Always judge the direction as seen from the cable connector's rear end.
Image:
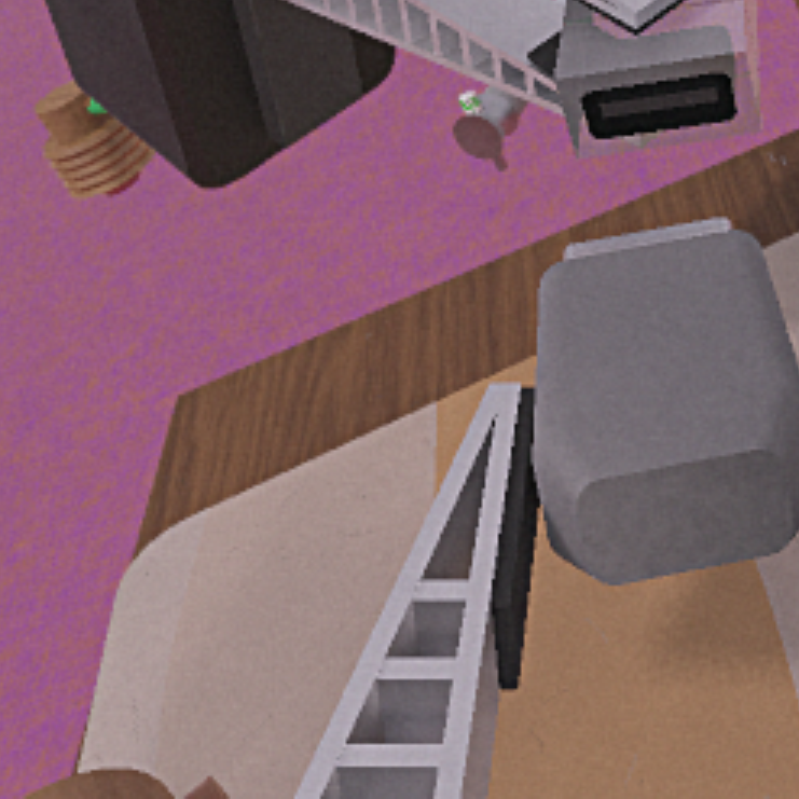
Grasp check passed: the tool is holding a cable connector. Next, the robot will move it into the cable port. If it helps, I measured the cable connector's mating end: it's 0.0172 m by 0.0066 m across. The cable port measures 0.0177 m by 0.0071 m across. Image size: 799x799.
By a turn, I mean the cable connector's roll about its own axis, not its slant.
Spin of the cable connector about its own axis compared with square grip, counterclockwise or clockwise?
counterclockwise
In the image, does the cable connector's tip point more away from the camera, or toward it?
away
